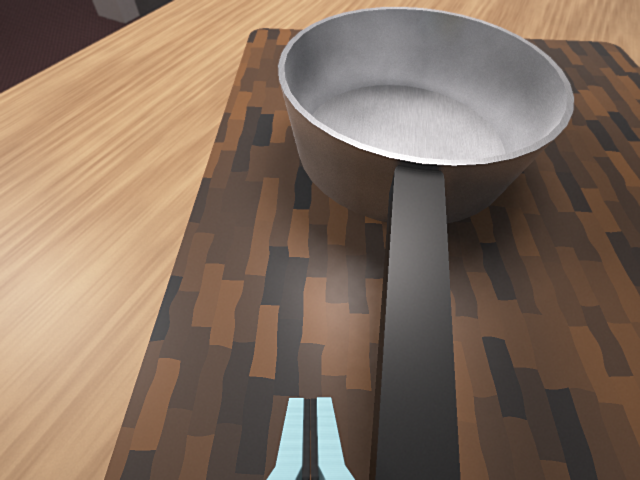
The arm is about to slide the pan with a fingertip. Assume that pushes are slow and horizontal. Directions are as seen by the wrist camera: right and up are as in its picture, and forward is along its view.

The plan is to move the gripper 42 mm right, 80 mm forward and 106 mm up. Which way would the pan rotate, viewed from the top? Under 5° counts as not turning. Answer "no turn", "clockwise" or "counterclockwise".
no turn

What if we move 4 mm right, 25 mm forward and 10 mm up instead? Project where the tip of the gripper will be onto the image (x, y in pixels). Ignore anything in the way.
(321, 357)

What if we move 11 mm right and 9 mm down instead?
(348, 449)

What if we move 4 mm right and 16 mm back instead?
(325, 449)

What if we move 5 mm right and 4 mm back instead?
(327, 425)

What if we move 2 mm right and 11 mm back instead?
(317, 438)

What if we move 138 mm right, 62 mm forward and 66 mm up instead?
(607, 213)
